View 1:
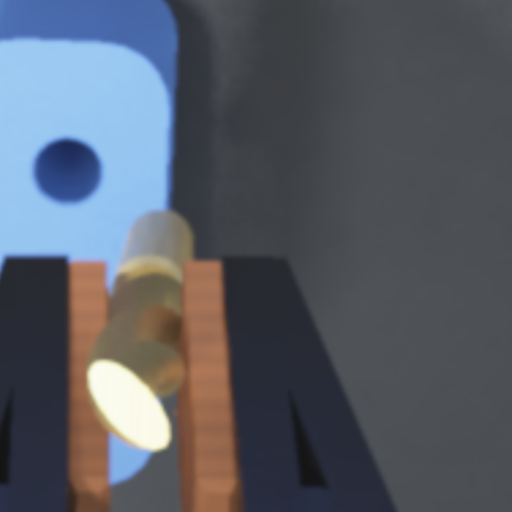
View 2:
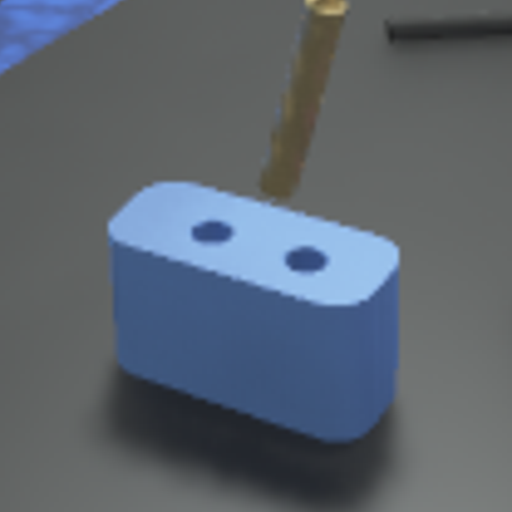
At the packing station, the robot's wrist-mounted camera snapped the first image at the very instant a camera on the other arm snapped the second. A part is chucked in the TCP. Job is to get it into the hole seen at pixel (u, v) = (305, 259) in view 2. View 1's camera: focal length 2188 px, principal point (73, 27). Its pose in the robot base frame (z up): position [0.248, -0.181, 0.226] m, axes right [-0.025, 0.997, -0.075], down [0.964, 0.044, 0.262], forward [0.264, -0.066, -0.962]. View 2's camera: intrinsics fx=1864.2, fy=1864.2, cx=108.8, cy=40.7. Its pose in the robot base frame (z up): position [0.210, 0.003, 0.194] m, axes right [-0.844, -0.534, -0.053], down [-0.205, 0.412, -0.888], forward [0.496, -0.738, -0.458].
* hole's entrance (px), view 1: (68, 171)
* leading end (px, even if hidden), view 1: (159, 240)
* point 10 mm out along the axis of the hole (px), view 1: (58, 210)
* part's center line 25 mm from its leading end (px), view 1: (151, 283)
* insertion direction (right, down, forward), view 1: [0.08, -0.26, 0.96]
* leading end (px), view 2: (277, 189)
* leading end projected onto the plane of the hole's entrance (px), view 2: (278, 291)
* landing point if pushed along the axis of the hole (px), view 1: (166, 174)
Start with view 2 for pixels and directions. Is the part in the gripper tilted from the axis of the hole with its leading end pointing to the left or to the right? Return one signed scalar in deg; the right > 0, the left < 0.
-12
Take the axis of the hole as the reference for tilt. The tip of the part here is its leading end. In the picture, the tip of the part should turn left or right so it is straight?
right
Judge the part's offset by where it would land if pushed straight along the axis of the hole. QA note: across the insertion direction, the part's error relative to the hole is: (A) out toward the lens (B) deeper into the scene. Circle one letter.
A
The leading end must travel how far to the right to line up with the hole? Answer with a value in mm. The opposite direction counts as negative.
4
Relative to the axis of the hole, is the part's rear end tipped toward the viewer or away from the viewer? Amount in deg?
toward, 7°
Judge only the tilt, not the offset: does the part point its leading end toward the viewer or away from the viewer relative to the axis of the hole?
away
